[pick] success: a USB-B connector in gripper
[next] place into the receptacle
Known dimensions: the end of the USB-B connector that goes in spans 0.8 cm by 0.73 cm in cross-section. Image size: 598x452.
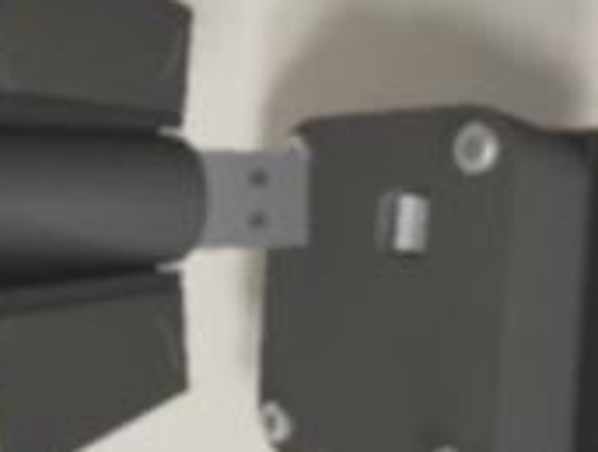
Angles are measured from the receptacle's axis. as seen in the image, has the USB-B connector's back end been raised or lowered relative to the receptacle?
it's been lowered.
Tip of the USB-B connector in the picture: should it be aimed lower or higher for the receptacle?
lower
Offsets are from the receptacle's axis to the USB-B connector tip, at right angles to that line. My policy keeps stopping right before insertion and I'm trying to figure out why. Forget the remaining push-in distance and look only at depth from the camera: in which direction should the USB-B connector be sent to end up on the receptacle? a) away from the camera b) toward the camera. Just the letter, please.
a
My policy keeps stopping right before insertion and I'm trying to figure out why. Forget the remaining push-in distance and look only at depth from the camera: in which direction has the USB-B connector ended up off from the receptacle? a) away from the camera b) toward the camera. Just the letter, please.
b
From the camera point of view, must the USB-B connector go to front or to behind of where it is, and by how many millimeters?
To behind, 8.5 mm
